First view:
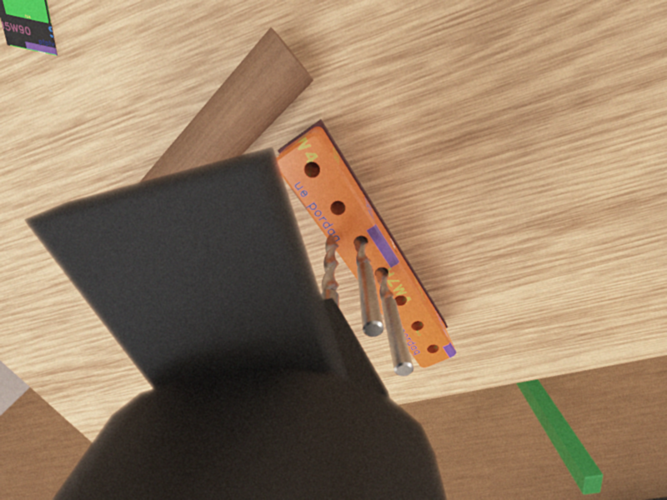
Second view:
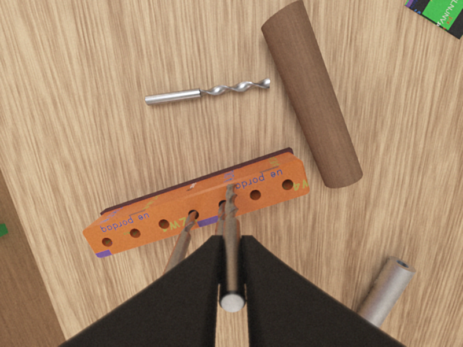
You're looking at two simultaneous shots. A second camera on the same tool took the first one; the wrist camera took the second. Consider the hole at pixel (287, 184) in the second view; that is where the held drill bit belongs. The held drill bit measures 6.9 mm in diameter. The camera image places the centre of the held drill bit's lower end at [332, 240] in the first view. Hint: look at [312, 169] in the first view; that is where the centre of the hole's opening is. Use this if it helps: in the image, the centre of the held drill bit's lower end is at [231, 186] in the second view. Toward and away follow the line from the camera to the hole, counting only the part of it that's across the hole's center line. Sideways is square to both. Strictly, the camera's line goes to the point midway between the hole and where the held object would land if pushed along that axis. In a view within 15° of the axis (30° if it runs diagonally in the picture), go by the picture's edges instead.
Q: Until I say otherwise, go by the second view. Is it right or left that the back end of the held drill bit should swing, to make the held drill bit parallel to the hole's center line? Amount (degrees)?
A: 0°
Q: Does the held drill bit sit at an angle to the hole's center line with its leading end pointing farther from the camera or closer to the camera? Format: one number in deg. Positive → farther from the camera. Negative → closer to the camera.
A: 0
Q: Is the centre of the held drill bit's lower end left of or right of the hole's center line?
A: Left
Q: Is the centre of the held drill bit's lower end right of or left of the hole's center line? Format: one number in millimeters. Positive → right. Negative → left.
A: -33
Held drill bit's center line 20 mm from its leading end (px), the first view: [331, 259]
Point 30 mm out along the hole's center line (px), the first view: [305, 188]
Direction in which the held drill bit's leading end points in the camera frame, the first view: [0.01, -0.47, 0.88]
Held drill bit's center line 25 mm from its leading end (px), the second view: [231, 201]
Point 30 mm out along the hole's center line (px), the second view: [302, 203]
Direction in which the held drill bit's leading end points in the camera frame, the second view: [0.00, -0.29, 0.96]
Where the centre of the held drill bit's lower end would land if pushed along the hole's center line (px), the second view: [231, 185]
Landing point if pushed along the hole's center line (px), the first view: [332, 239]
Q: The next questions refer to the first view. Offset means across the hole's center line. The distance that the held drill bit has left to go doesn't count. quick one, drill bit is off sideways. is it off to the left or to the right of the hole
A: to the right
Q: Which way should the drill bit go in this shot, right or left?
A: It should go left.
